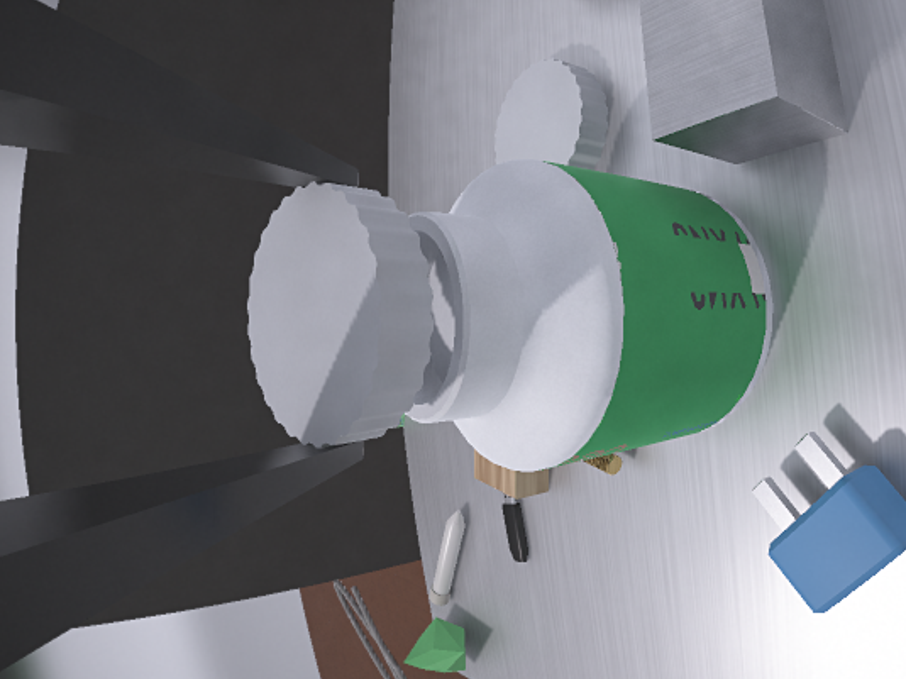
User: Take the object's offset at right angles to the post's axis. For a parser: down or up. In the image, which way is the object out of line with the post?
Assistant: up
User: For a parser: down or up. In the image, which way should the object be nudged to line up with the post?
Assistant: down
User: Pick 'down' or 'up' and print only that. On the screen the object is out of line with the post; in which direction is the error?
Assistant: up
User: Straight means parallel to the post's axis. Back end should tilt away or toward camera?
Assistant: away
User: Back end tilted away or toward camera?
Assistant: toward
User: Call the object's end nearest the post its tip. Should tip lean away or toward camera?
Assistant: toward
